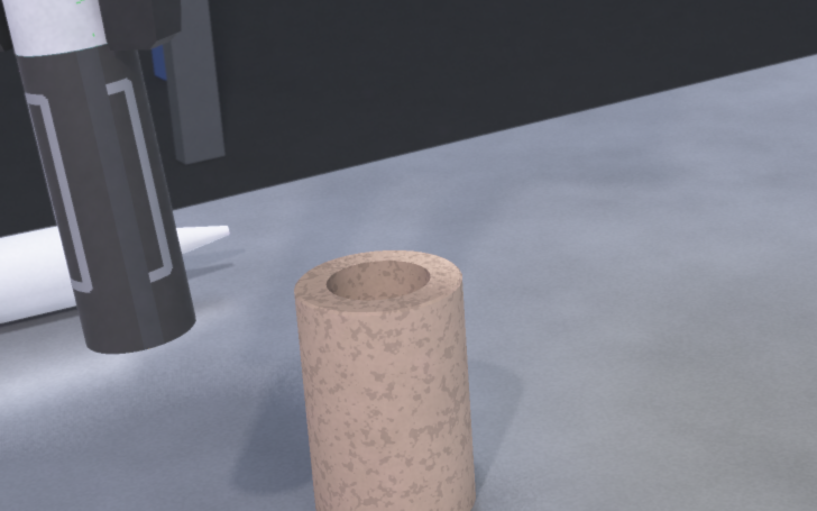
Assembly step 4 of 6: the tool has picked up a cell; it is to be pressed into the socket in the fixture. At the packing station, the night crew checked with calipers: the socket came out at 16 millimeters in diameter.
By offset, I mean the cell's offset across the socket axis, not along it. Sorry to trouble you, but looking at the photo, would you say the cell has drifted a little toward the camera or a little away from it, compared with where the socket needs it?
toward
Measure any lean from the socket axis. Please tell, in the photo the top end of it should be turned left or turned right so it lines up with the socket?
right
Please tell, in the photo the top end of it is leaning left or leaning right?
left
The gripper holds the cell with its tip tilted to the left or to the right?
The tip is tilted to the right.
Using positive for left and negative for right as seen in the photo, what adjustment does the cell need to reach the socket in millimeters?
-33.5 mm
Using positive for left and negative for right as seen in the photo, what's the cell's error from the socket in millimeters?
+33.5 mm
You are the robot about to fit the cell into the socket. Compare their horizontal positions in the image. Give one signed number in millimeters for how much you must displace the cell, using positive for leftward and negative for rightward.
-33.5 mm
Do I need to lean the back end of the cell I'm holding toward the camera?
Yes.
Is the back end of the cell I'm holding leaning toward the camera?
No.
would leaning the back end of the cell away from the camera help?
no
